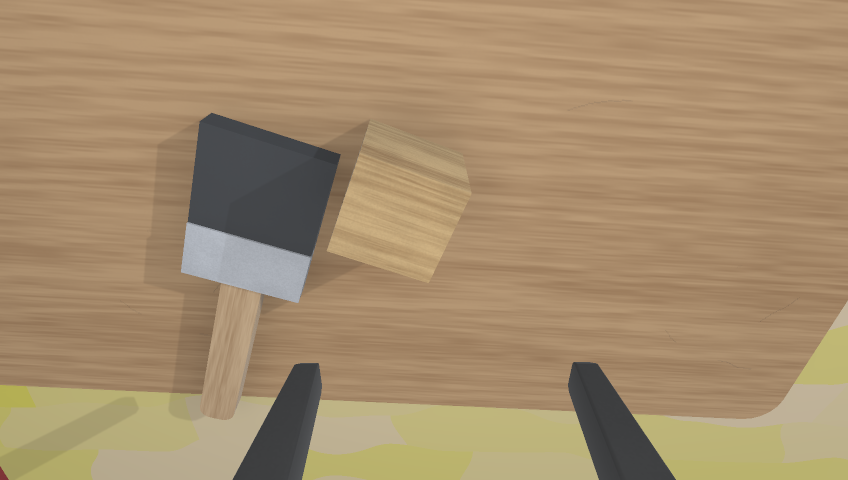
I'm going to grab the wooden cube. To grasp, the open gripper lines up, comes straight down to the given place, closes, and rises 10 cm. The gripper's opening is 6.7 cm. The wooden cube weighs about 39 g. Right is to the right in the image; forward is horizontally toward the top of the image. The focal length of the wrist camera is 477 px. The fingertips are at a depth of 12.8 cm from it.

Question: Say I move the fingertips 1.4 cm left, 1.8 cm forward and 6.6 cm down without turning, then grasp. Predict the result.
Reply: It's held firmly, and lifts cleanly.

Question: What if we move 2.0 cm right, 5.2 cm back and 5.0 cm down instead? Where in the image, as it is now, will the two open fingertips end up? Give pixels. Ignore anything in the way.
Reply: (405, 375) and (566, 375)

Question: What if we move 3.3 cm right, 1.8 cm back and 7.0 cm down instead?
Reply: (435, 279) and (596, 279)
